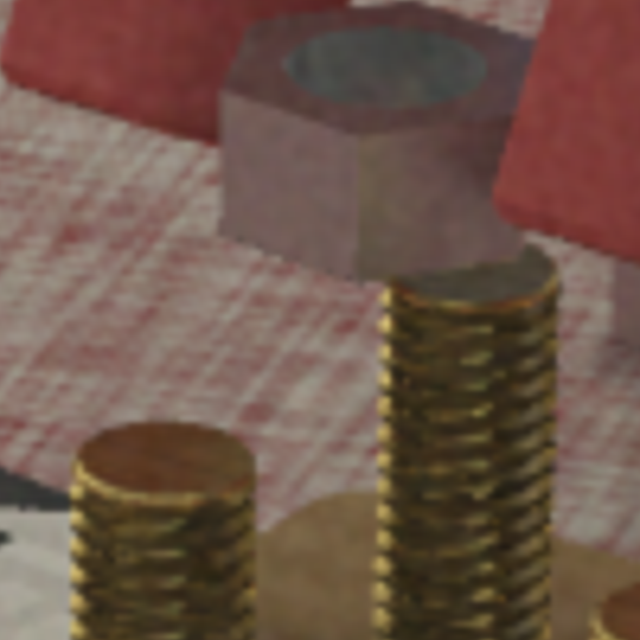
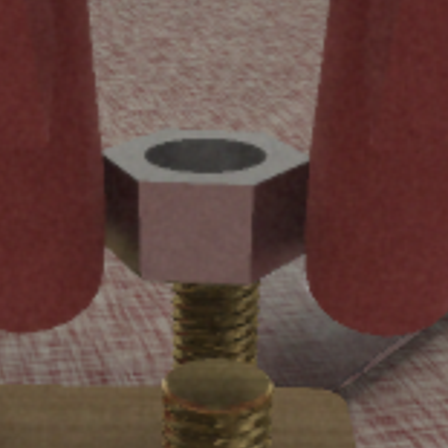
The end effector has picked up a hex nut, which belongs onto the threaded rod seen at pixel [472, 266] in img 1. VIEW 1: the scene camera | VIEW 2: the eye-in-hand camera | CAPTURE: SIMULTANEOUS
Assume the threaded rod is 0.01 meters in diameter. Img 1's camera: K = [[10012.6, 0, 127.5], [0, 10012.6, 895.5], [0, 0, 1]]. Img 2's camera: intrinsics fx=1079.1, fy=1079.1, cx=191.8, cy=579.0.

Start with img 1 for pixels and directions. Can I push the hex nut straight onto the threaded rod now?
No. Shift the hex nut 4.8 mm to the right and 10.0 mm further from the camera. Then slide it straight on.
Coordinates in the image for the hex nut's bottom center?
(382, 215)
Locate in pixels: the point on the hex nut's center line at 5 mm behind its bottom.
(384, 128)
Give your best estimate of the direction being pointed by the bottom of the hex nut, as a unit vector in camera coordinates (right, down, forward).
[-0.01, 0.88, 0.47]
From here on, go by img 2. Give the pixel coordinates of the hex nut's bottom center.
(204, 251)
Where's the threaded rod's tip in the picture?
(217, 381)
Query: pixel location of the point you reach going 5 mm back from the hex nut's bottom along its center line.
(205, 196)
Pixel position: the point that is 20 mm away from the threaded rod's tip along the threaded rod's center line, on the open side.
(222, 140)
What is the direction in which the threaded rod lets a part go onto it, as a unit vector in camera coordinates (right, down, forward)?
[0.00, 0.80, 0.60]
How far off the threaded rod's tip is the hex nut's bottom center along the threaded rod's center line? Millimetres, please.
7.4 mm
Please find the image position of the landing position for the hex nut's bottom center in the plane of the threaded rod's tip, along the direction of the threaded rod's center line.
(203, 328)
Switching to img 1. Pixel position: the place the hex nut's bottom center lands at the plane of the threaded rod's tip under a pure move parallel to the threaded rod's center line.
(379, 342)
